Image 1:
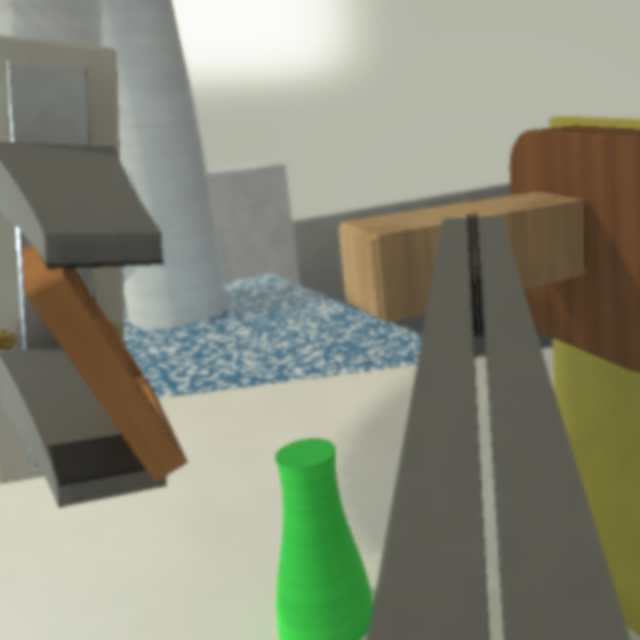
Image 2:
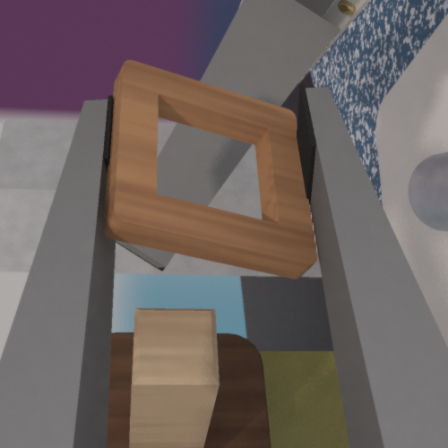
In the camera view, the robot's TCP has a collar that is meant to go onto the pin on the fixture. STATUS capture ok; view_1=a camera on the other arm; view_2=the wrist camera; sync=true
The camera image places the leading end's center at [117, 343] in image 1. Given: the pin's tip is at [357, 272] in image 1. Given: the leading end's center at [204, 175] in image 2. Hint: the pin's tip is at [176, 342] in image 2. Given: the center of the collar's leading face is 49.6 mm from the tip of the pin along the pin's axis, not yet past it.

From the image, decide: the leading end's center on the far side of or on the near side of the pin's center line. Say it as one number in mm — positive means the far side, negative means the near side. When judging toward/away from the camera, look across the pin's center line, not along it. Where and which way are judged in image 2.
8.0

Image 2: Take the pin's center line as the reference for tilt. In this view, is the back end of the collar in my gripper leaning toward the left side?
No
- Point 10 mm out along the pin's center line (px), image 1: [314, 280]
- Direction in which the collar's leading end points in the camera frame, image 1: [0.79, -0.49, 0.38]
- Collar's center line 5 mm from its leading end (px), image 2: [215, 159]
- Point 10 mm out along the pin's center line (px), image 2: [179, 320]
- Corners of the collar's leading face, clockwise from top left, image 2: [114, 77], [281, 128], [302, 281], [101, 238]
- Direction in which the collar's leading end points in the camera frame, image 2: [-0.43, 0.60, 0.68]
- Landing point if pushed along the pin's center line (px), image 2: [184, 312]
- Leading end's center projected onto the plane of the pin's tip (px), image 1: [374, 288]
